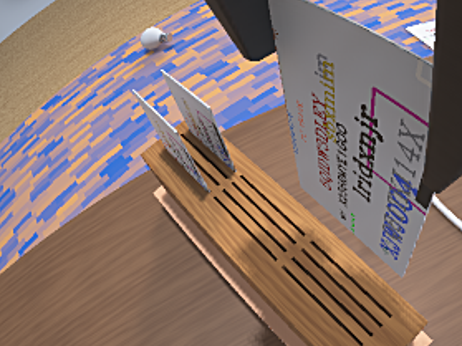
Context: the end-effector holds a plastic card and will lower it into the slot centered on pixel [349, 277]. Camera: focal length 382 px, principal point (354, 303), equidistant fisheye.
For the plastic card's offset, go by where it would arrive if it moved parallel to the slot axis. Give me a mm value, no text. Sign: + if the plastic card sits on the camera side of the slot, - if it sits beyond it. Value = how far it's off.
-2.5
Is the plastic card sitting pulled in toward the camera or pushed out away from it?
Pushed out away from the camera, 2.5 mm.
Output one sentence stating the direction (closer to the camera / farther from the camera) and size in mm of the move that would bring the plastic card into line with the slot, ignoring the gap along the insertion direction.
Move it 2.5 mm closer to the camera.
